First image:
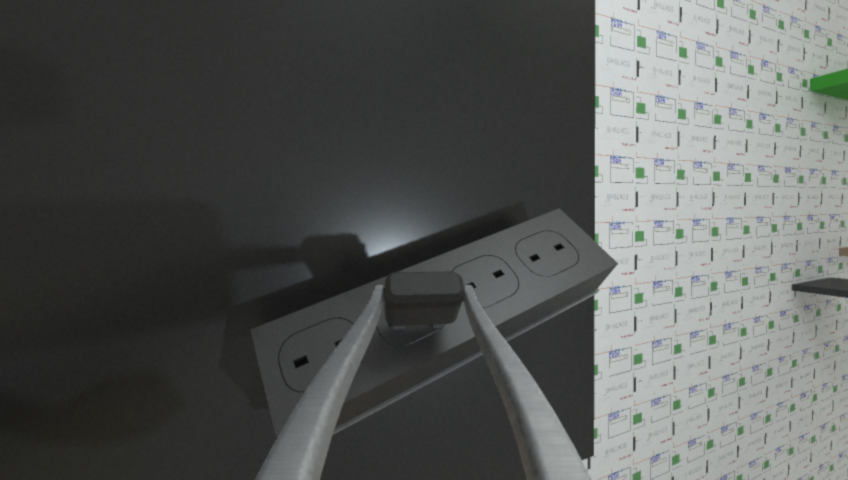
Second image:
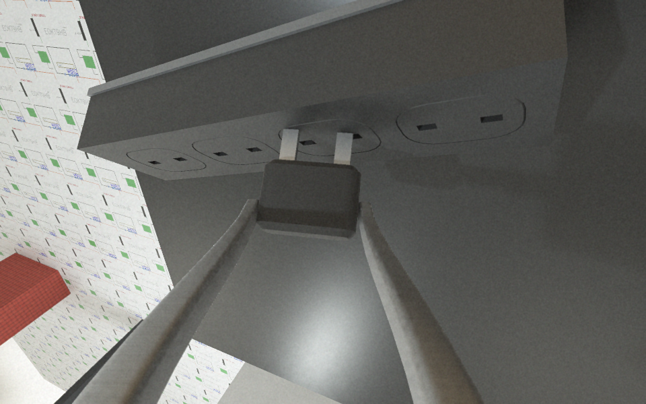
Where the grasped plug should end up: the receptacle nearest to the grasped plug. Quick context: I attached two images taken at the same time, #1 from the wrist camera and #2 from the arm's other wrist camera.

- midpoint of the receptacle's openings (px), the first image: [410, 312]
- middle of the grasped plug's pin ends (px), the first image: [418, 325]
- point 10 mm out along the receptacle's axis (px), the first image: [411, 304]
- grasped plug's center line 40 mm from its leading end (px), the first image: [424, 286]
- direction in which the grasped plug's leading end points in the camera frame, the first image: [-0.09, 0.65, 0.75]
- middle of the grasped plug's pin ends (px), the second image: [318, 132]
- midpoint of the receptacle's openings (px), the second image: [329, 139]
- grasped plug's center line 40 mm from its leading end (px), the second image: [306, 228]
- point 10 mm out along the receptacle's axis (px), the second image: [327, 161]
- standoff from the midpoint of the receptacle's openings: 0.5 mm
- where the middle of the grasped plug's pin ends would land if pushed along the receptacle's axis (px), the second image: [318, 130]
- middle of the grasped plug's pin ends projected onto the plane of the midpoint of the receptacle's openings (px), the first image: [418, 326]

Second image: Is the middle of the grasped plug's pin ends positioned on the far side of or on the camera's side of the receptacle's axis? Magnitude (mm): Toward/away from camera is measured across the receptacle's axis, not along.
camera's side, 8.0 mm

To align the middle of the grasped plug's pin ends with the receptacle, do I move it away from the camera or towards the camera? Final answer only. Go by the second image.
away

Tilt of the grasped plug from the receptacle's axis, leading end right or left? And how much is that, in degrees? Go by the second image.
right, 1 degree

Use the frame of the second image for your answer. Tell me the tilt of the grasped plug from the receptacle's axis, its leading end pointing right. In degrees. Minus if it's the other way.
+1

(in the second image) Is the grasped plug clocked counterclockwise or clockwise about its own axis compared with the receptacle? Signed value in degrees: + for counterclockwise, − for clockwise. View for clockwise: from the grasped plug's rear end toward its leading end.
-23

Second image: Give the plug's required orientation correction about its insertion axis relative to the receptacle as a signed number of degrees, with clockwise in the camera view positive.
-23°

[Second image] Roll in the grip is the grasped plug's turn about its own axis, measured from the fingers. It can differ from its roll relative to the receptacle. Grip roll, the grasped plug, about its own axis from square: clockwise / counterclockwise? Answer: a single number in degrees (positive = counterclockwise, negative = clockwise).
+5

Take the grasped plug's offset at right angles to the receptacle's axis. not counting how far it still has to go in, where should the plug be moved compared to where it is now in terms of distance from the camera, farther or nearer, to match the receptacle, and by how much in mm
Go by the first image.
farther, 7.8 mm

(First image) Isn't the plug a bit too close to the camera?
Yes
